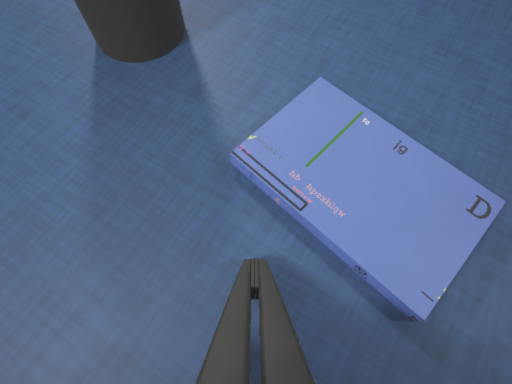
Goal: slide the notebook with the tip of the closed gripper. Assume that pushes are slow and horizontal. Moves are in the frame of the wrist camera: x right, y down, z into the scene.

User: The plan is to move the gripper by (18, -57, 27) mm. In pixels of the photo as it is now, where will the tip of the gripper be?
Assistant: (284, 161)

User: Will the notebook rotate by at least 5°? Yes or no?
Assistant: Yes

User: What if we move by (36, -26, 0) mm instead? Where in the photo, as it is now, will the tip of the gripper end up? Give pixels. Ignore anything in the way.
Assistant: (323, 214)

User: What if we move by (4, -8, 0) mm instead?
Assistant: (262, 249)
